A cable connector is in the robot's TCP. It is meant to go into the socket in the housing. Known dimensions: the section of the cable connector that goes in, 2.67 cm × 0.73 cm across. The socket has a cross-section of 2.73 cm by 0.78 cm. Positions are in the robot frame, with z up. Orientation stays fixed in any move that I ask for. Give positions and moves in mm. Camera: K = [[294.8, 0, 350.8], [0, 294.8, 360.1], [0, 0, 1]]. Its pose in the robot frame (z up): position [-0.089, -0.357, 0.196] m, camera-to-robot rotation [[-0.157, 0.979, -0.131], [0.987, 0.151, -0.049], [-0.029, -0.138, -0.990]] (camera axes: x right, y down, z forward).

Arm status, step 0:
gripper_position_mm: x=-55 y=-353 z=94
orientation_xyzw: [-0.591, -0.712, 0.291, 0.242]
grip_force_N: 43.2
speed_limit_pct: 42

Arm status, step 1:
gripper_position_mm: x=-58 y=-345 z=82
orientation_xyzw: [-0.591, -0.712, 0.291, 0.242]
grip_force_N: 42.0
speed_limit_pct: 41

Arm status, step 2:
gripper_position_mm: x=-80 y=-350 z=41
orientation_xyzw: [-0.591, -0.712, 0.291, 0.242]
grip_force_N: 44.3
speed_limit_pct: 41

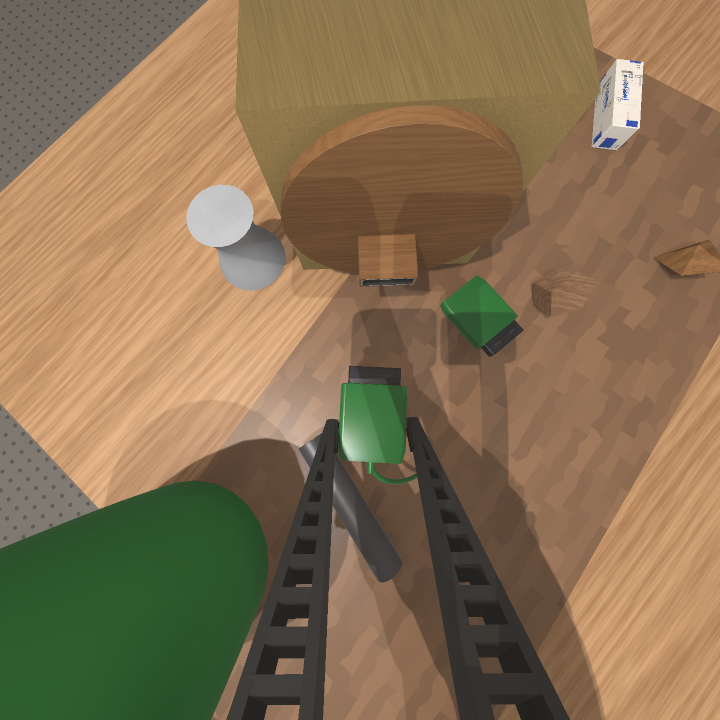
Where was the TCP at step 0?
x=-55 y=-353 z=94

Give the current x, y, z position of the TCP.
x=-80 y=-350 z=41

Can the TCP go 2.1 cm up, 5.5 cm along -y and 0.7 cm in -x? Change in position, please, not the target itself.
x=-7 y=-55 z=21

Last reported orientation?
[-0.591, -0.712, 0.291, 0.242]
